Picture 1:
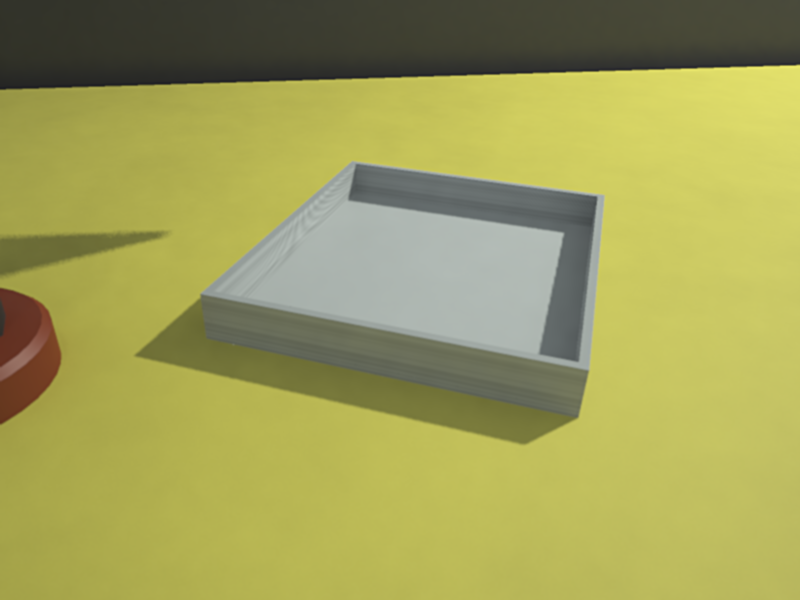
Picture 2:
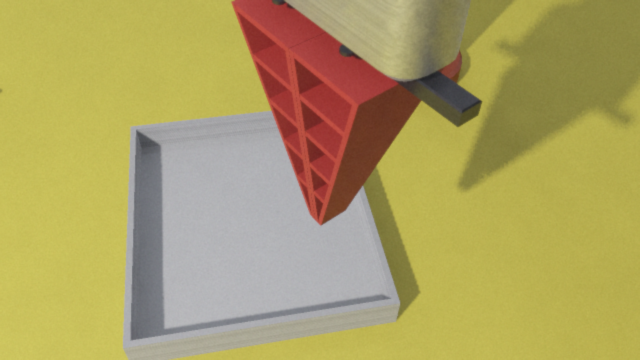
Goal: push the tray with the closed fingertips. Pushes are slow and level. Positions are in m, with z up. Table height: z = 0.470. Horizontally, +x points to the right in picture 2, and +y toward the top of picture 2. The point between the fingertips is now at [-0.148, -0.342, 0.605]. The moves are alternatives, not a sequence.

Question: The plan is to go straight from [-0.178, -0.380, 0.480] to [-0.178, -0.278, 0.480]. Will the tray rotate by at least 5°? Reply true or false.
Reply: true

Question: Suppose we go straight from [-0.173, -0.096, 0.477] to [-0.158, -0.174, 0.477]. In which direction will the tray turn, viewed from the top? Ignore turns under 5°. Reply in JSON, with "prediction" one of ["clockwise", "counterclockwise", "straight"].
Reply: {"prediction": "clockwise"}

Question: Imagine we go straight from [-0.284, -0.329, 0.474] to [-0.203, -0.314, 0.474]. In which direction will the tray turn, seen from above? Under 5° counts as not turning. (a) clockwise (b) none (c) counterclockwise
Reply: c

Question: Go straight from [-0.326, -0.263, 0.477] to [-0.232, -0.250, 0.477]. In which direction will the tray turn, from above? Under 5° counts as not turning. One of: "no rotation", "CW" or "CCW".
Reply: no rotation

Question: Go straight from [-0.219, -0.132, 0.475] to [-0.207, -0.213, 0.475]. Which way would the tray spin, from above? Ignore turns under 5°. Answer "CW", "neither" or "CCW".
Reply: neither

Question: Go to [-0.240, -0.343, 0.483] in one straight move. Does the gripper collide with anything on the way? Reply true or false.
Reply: true

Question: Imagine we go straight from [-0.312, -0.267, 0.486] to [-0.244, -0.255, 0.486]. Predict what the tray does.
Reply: It slides along with almost no turn.

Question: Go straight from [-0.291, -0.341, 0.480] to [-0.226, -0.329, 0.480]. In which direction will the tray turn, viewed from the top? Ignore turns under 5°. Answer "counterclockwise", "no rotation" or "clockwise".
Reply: counterclockwise

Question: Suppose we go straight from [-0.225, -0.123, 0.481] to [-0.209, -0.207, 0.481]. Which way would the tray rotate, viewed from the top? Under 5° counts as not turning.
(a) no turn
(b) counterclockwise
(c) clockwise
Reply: a

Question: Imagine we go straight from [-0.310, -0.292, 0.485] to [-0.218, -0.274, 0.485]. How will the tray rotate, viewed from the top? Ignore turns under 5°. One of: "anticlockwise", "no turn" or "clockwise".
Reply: anticlockwise

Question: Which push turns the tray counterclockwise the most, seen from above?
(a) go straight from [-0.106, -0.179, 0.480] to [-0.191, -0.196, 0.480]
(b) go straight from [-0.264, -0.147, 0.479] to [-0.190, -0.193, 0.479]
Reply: (a)
